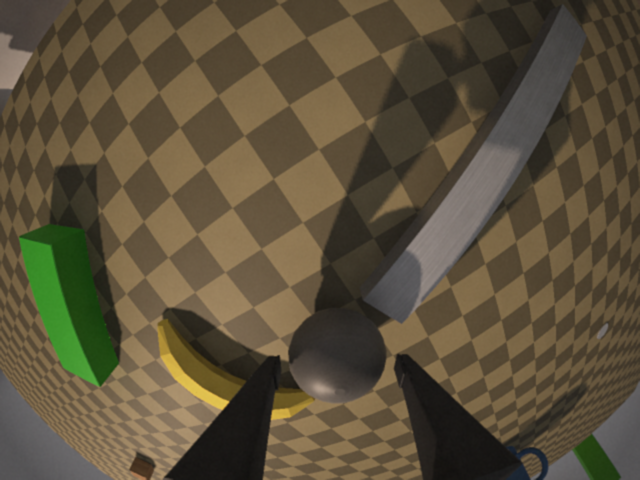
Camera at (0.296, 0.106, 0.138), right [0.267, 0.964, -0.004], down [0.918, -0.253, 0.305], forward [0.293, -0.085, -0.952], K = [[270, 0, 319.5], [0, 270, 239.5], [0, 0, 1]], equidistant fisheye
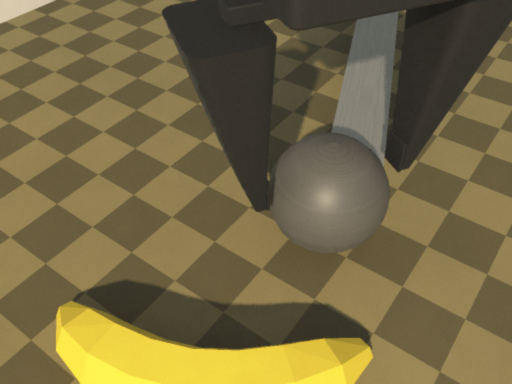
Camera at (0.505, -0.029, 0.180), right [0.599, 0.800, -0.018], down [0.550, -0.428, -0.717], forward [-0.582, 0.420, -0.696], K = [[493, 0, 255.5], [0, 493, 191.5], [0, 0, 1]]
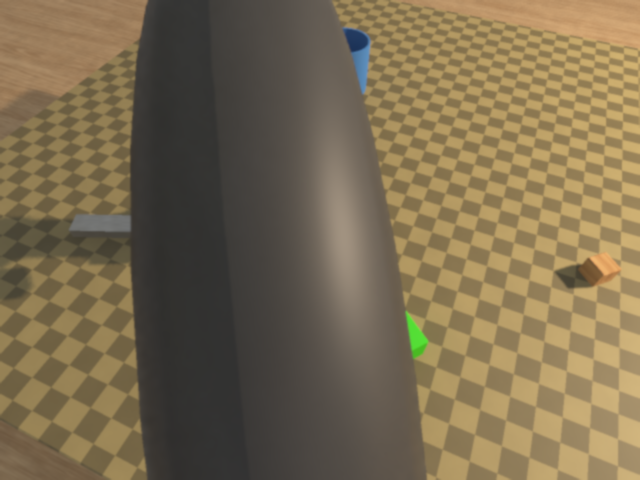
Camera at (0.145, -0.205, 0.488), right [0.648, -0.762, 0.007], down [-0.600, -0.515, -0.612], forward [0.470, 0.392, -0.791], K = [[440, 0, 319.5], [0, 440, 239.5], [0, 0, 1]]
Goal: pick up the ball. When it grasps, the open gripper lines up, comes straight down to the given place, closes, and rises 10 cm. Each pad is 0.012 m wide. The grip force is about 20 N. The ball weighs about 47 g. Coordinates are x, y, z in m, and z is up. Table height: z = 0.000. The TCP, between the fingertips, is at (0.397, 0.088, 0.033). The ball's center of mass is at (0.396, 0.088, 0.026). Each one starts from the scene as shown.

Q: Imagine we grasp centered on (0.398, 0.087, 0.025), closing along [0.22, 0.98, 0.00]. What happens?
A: It's held firmly, and lifts cleanly.

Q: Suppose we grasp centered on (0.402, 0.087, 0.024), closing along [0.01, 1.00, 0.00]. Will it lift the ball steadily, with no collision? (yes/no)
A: yes

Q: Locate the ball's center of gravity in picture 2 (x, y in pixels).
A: (327, 193)

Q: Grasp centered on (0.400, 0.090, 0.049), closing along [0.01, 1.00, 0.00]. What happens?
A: It slips out of the fingers as they lift.

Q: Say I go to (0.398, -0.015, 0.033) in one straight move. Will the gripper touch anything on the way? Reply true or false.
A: true

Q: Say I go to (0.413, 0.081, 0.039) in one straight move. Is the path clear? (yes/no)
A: yes

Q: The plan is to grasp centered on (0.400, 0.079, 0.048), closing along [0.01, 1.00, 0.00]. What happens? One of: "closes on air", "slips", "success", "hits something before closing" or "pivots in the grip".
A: slips

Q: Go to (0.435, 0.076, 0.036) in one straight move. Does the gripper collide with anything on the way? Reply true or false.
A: false

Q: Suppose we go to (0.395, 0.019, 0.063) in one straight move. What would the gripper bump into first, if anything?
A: The ball

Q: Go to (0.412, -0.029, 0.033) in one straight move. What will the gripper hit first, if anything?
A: The ball

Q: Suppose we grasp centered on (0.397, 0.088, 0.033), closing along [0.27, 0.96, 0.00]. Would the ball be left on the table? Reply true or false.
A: false

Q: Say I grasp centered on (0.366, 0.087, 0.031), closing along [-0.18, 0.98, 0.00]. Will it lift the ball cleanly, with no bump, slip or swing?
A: No.

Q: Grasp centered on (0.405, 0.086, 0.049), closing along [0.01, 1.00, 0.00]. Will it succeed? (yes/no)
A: no

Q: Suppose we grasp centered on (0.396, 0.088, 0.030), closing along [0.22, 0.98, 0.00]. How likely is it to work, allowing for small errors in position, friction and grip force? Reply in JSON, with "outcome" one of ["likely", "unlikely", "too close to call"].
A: {"outcome": "likely"}
